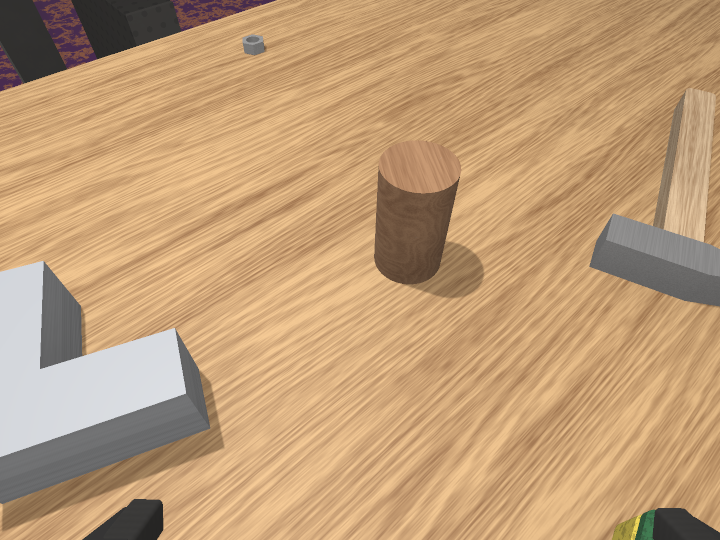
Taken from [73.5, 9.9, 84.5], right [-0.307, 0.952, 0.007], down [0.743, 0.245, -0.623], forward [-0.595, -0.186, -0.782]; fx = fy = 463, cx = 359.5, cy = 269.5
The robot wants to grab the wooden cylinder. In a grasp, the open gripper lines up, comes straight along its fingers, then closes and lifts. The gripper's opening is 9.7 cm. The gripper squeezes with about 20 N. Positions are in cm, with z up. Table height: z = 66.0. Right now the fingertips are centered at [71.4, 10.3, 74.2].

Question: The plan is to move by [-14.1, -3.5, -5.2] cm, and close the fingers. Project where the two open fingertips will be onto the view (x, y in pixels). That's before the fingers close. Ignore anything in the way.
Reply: [298, 204] and [499, 207]

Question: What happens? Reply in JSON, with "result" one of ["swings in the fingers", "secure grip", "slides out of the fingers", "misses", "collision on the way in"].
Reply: {"result": "secure grip"}

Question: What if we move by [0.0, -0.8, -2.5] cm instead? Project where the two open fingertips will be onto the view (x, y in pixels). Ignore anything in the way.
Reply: [167, 524] and [564, 531]

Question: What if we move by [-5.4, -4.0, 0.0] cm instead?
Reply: [145, 266] and [487, 271]
